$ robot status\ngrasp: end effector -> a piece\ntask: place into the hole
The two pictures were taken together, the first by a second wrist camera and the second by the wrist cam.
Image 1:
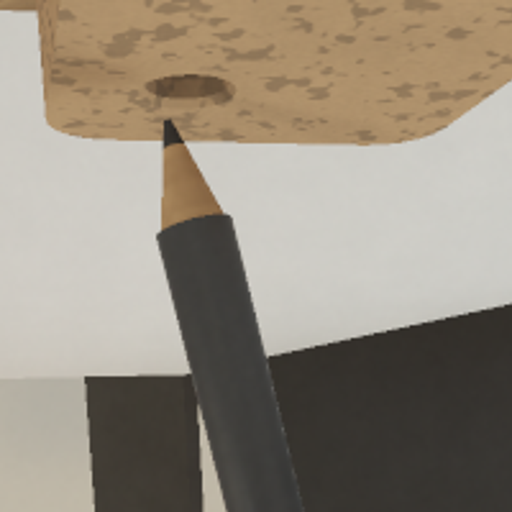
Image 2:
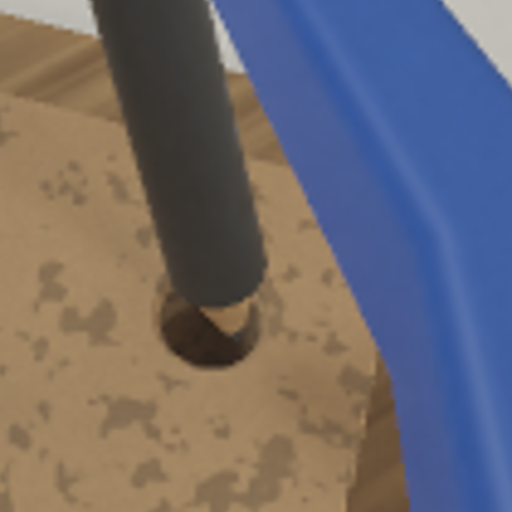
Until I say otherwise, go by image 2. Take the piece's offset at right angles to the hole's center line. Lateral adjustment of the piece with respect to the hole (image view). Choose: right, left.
Left

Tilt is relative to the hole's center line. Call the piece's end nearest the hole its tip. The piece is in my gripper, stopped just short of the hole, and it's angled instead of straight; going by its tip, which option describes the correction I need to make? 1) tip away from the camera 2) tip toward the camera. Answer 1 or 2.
2

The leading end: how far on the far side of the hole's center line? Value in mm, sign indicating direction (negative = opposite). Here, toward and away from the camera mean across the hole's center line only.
-4.7

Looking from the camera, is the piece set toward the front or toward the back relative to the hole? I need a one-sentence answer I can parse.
It is set toward the front.

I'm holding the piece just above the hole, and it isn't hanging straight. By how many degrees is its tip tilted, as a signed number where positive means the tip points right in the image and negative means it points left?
11.4°

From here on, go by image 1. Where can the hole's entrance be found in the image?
(187, 92)

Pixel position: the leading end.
(167, 121)

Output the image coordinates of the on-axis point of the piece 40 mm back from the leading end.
(255, 472)

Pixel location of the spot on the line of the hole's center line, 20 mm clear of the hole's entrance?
(196, 273)

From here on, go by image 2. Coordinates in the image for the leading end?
(235, 337)

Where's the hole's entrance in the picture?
(210, 316)

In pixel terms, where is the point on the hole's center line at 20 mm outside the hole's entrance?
(222, 186)

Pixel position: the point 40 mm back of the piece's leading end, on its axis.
(163, 56)

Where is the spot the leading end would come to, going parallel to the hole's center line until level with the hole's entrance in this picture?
(233, 364)

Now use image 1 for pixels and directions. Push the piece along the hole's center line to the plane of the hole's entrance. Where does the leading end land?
(165, 78)

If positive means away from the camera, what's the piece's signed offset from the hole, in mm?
-4.8 mm

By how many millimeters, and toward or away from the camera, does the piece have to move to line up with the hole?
4.8 mm away from the camera.
